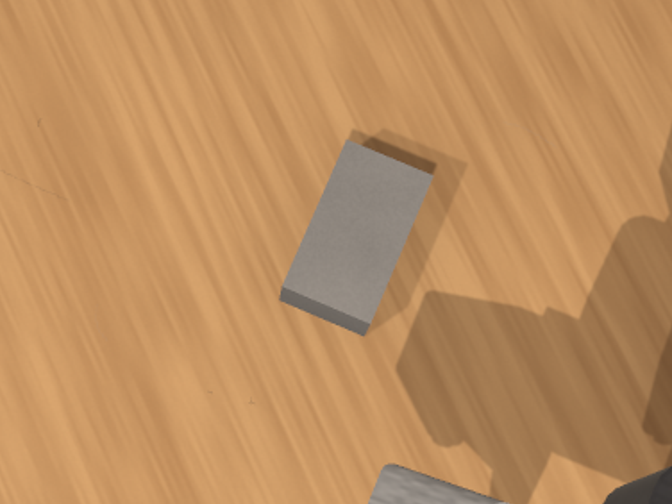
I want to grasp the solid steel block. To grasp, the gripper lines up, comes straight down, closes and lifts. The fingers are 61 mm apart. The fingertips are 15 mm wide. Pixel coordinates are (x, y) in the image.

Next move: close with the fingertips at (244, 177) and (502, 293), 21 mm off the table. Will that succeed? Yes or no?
No
